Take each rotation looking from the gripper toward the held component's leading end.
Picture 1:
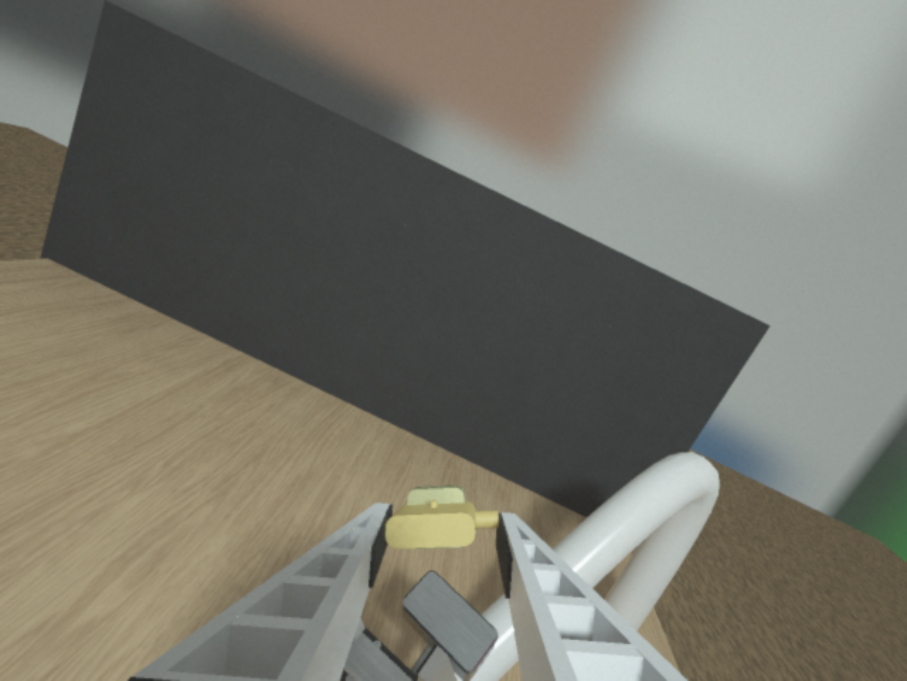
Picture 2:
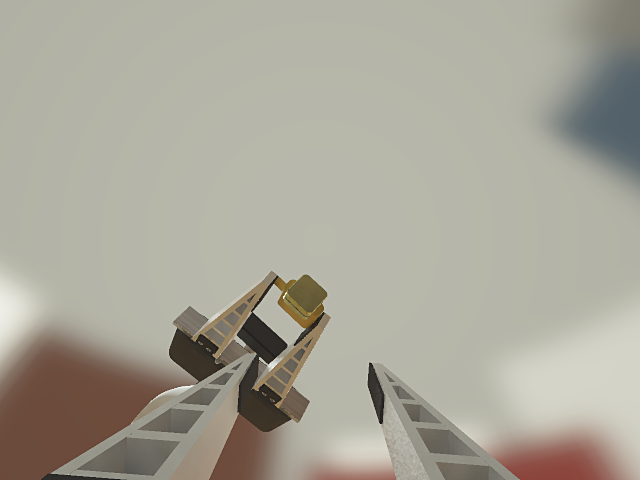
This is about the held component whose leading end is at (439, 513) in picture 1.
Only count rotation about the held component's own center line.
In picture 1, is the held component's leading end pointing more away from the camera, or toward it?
Away
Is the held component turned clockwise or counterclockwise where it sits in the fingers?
Counterclockwise
